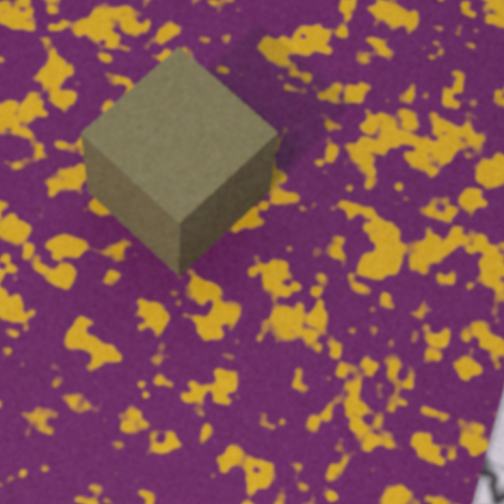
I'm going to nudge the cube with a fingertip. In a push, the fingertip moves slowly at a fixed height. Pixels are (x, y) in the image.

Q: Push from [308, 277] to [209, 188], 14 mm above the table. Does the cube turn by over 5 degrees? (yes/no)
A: no
